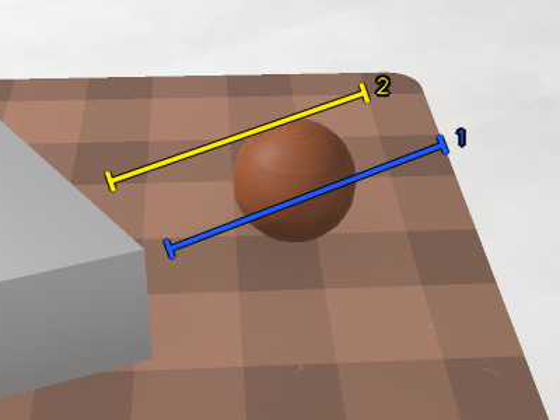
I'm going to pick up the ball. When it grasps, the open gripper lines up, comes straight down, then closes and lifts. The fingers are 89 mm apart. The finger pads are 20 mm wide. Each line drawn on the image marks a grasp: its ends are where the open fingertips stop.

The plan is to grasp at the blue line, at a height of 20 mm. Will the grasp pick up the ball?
Yes
